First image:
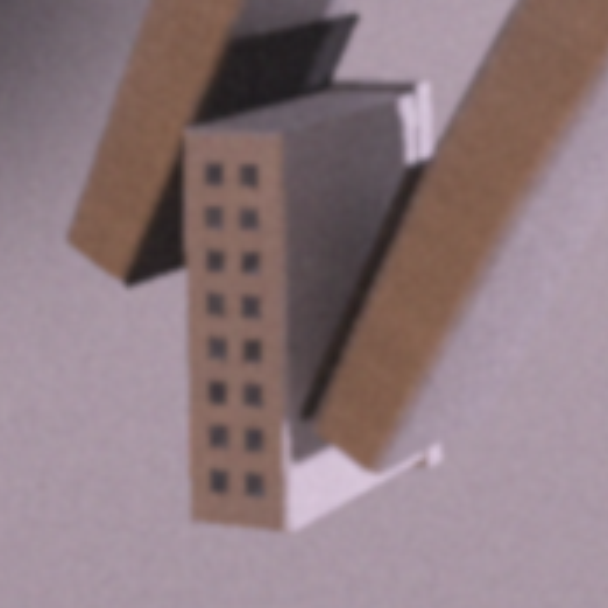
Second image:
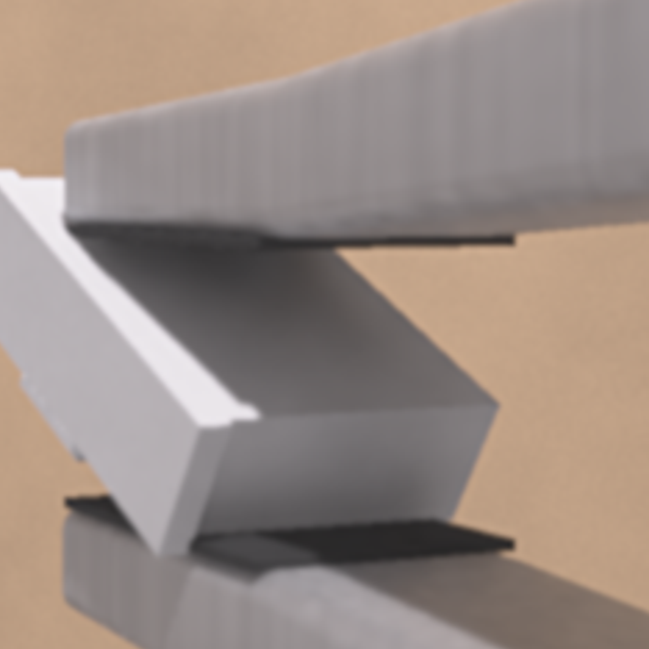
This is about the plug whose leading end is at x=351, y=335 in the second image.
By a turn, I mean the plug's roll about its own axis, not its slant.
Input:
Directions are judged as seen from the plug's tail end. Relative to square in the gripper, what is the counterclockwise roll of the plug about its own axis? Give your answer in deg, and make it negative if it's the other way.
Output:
-29
